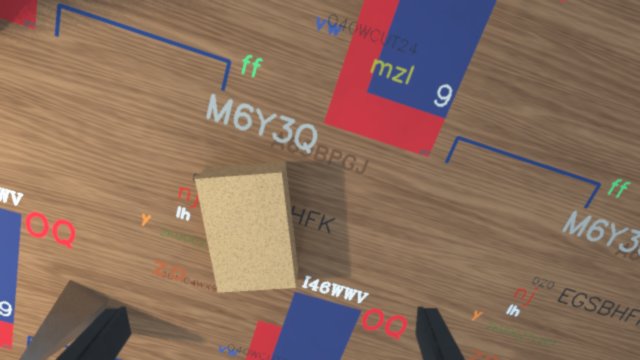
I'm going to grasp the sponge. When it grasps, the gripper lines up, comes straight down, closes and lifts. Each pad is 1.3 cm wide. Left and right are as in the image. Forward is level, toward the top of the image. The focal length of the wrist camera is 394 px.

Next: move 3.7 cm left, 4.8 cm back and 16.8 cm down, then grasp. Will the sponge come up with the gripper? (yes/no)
yes

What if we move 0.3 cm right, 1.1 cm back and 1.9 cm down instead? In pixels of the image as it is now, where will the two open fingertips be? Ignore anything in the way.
(161, 311) and (411, 310)

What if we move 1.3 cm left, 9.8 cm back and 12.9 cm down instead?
(212, 312) and (352, 312)

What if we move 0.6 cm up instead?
(121, 331) and (419, 331)

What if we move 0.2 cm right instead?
(135, 320) and (422, 319)

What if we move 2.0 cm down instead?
(151, 288) and (405, 288)
